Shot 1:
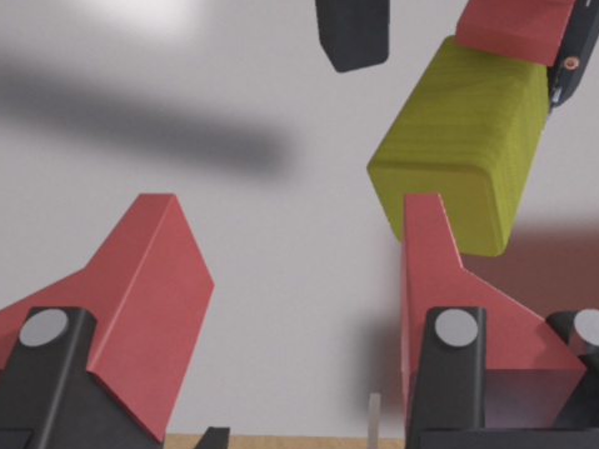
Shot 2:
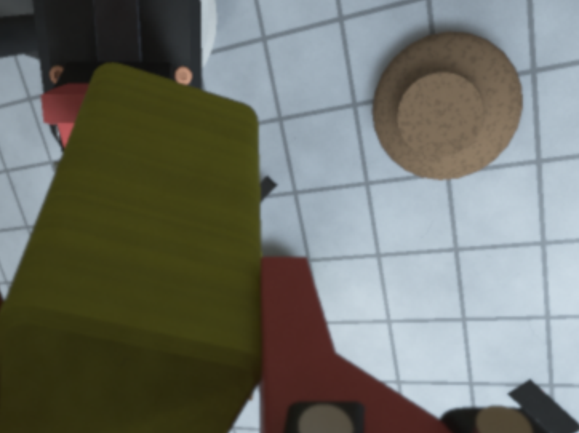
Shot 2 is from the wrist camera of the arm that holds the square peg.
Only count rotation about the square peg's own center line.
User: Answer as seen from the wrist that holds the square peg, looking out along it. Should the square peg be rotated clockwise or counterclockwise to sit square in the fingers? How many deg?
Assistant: 19 degrees counterclockwise
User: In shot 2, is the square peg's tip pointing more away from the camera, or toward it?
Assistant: away
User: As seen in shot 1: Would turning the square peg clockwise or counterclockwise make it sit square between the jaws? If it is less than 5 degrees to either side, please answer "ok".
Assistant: clockwise
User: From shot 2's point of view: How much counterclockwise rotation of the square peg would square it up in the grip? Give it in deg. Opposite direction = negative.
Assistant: 19
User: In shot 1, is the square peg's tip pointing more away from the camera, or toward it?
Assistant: toward
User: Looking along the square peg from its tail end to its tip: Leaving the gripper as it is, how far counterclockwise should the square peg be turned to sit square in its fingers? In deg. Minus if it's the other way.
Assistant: 19
